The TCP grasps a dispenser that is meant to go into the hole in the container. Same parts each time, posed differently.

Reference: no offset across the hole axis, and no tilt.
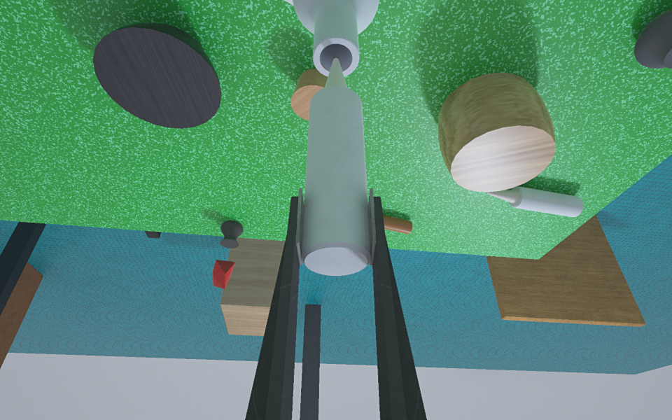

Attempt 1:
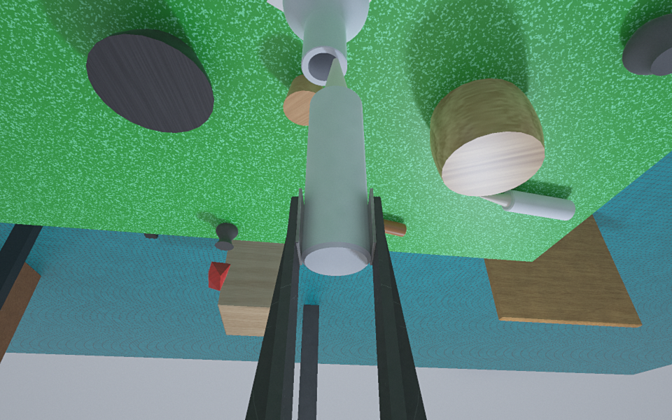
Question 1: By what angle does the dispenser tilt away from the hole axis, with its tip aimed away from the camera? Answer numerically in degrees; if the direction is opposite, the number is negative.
0
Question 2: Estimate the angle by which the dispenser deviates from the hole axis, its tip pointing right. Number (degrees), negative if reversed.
0
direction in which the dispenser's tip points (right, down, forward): [0.00, -0.82, 0.57]
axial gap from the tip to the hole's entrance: 0.4 mm

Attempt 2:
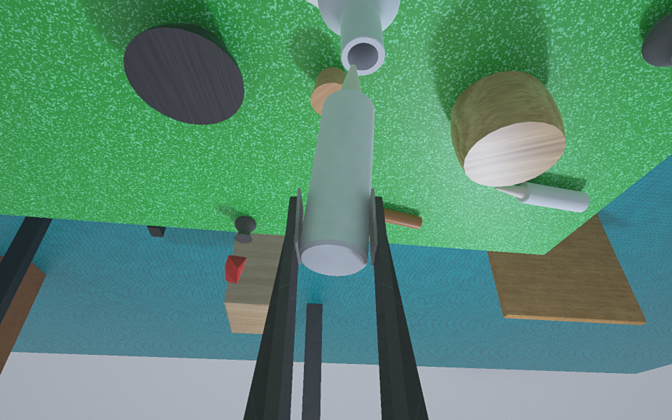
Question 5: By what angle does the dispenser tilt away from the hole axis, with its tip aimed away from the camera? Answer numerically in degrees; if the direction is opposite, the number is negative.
+3
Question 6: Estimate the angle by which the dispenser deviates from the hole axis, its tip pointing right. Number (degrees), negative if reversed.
+5
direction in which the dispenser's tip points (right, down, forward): [0.09, -0.80, 0.59]
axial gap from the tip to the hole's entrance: 10.4 mm

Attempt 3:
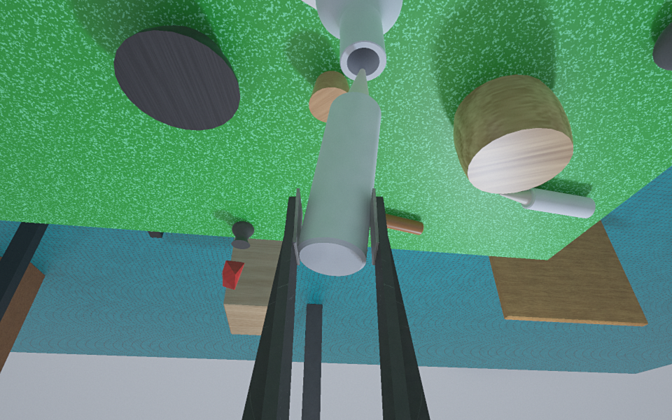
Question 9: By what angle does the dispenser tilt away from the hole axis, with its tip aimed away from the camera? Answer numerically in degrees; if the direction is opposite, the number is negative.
+4
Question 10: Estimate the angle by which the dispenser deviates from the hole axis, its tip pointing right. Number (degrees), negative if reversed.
+7
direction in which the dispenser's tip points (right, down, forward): [0.14, -0.78, 0.61]
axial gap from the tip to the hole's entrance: 1.4 mm
